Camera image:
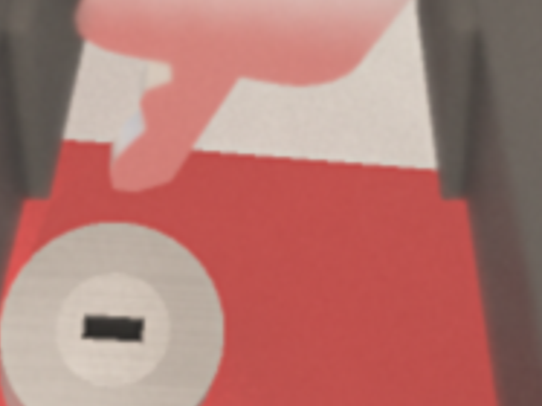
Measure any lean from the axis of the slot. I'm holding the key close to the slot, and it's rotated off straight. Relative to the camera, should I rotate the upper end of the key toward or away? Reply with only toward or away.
toward
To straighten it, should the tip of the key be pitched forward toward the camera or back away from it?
The tip should be pitched back away from the camera.
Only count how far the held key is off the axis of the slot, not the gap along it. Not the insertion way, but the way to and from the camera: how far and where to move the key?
1.6 mm farther from the camera
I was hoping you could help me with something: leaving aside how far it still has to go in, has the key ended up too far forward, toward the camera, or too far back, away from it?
forward
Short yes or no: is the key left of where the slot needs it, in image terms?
Yes
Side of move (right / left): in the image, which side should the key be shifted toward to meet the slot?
Right
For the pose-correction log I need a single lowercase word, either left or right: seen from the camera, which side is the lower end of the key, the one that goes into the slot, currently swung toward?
left
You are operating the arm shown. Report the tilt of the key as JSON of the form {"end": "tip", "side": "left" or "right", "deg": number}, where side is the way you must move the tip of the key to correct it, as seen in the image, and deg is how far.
{"end": "tip", "side": "right", "deg": 10}
